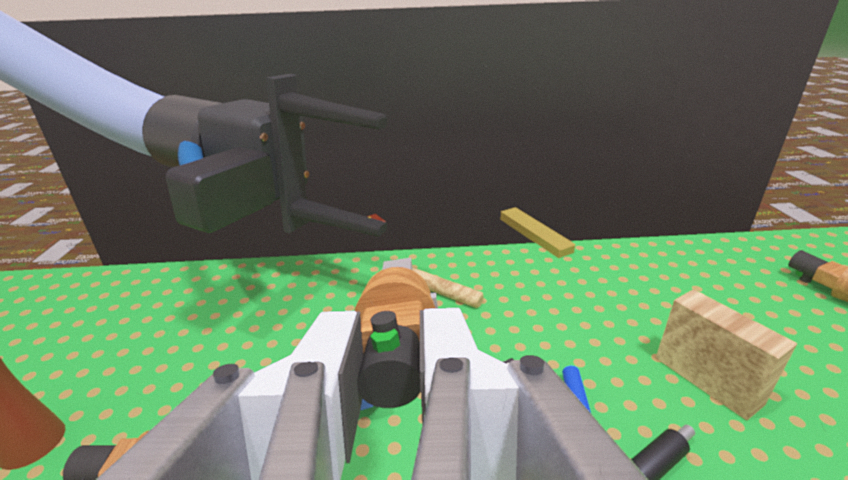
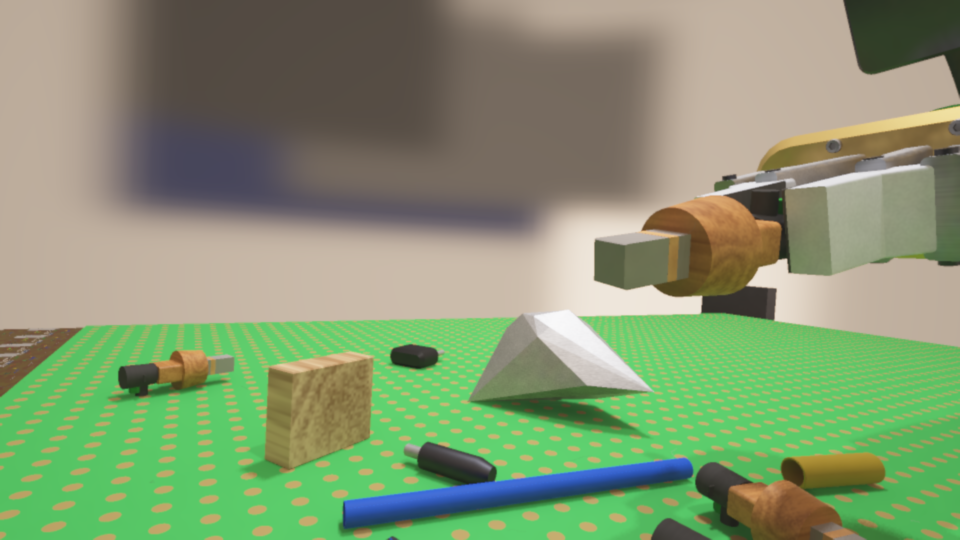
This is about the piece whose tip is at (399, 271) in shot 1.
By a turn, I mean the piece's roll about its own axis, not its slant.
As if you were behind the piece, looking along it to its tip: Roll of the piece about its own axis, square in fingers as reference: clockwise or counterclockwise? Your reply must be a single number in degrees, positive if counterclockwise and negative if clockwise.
7
